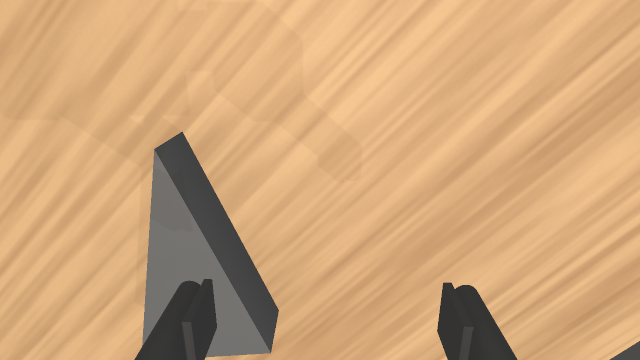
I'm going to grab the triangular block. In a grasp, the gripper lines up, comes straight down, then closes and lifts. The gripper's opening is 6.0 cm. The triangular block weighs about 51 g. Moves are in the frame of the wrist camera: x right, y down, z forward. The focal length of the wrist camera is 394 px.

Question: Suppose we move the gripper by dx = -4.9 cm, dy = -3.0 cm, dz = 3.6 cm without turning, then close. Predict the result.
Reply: It's held firmly, and lifts cleanly.

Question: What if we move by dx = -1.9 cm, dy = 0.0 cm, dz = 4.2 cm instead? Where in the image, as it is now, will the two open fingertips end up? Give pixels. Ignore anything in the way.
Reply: (195, 268) and (355, 270)

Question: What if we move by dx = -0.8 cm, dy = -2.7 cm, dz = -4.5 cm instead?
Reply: (83, 221) and (473, 226)

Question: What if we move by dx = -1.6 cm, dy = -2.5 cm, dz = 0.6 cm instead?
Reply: (163, 208) and (376, 210)

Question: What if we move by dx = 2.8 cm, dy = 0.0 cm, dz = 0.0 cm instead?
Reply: (319, 303) and (544, 306)

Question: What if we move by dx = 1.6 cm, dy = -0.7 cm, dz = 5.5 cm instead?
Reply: (289, 243) and (437, 245)
